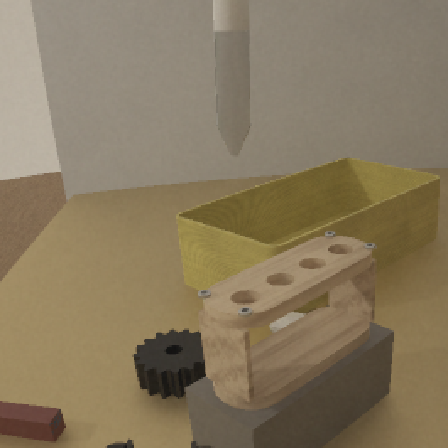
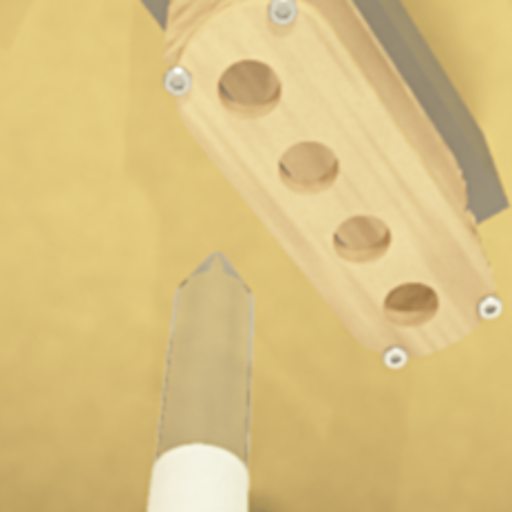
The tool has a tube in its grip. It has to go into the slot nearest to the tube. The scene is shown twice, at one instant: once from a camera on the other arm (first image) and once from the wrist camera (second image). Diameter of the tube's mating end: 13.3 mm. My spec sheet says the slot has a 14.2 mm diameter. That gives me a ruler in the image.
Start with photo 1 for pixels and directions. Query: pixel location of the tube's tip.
(234, 154)
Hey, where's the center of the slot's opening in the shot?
(245, 297)
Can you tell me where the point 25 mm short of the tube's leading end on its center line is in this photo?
(233, 94)
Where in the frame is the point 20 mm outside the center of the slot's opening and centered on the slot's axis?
(242, 257)
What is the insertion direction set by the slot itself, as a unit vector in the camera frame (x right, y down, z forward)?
[0.11, 0.86, 0.49]
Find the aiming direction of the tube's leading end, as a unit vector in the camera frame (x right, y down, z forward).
[0.04, 0.85, 0.52]
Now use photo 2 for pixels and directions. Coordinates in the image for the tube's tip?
(217, 259)
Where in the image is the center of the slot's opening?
(249, 90)
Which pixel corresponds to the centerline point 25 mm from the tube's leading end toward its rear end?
(209, 356)
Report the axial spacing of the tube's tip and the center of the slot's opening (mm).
68 mm
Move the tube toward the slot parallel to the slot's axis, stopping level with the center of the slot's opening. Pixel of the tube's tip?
(222, 89)
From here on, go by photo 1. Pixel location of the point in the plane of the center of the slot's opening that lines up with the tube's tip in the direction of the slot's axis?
(247, 302)
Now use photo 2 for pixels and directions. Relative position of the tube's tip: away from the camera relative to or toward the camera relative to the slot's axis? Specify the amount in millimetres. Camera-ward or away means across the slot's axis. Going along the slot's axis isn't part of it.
0 mm
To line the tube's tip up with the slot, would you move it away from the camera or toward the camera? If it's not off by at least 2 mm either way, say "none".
none
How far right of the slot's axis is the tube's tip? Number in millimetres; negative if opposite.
-6
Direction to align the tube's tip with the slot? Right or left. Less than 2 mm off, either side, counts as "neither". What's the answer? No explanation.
right
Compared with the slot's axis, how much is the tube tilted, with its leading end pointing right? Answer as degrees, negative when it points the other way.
2
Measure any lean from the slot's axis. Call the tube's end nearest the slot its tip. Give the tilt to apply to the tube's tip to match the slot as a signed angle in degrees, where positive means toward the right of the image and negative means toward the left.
-2°
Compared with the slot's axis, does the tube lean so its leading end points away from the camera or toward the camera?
toward
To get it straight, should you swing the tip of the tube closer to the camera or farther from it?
farther
